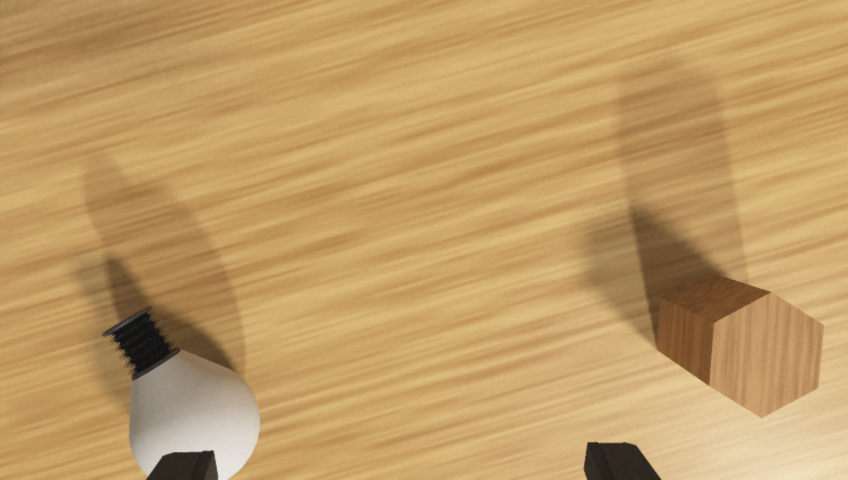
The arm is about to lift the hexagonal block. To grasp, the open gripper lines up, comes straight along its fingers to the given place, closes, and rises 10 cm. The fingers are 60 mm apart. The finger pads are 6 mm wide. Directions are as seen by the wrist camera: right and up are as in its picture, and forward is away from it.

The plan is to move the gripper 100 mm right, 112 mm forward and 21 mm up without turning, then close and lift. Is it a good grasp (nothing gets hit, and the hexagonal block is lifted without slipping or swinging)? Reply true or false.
true

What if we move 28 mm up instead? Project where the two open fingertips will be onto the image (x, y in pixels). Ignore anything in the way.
[219, 289] and [586, 284]

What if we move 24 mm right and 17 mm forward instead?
[375, 432] and [691, 426]
